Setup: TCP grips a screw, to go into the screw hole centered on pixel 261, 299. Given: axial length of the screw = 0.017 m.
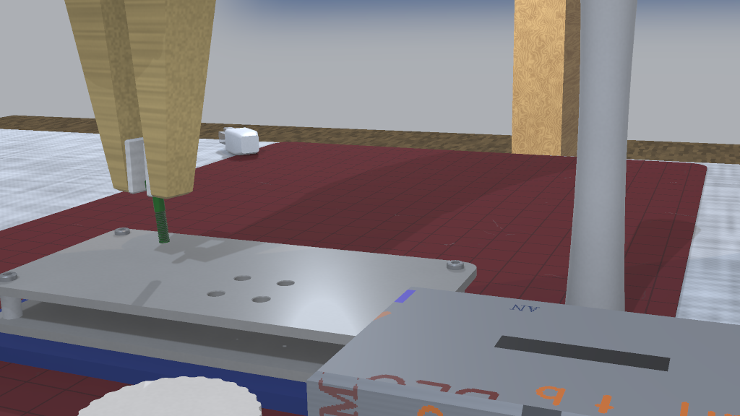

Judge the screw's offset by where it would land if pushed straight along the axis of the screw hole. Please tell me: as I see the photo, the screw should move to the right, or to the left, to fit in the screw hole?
To the right

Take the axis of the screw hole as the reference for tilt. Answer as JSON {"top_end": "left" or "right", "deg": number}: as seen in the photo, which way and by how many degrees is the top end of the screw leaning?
{"top_end": "left", "deg": 4}

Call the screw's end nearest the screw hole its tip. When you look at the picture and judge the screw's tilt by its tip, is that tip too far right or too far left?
The tip is too far right.

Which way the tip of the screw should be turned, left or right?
It should be turned to the left.

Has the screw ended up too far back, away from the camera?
Yes
